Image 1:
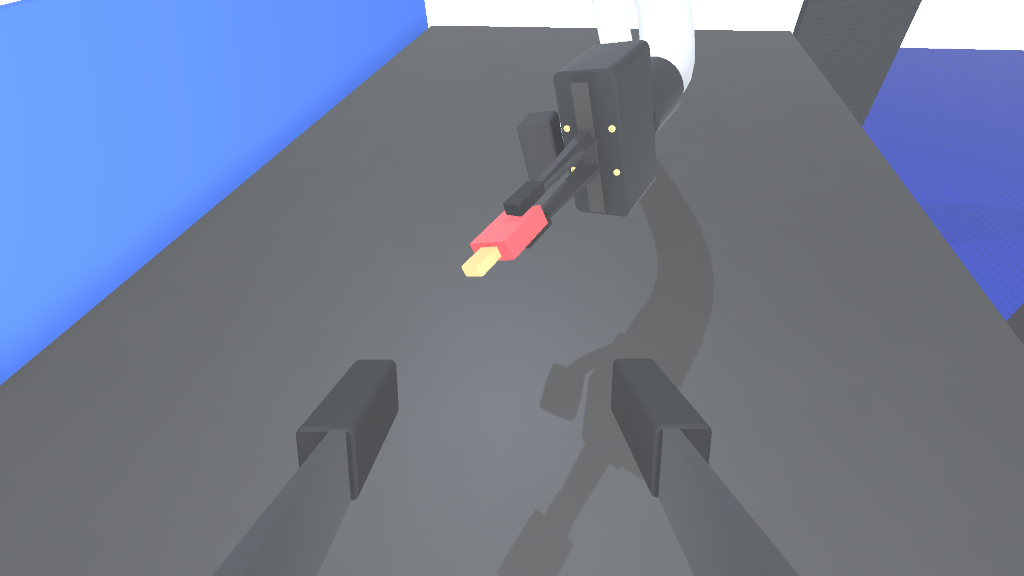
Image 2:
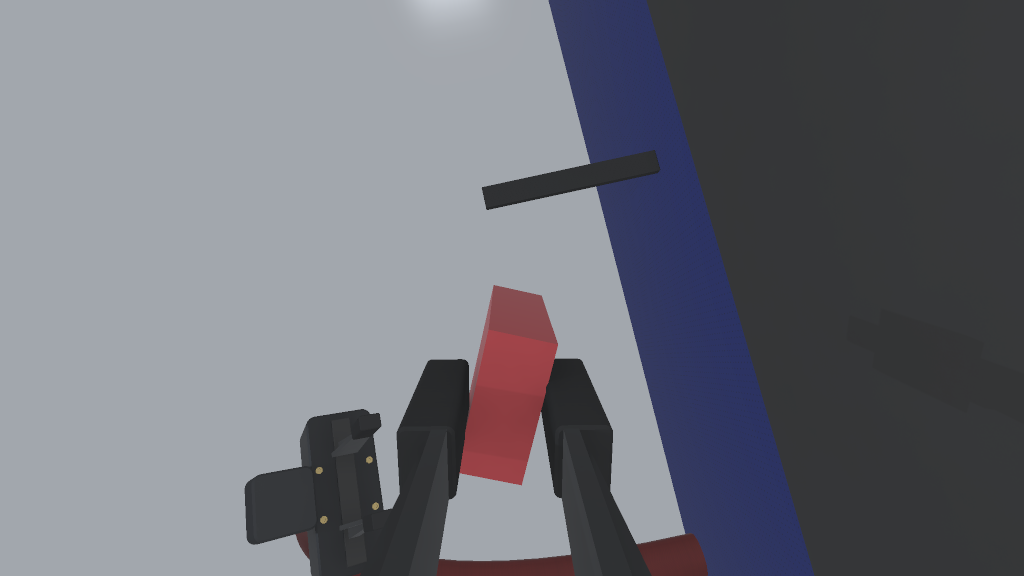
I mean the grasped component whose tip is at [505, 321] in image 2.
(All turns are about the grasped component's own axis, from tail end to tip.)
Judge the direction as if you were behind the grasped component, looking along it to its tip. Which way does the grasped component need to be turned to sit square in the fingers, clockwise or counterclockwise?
Counterclockwise
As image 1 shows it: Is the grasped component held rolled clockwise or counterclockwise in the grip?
Counterclockwise
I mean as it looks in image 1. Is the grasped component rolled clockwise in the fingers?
No
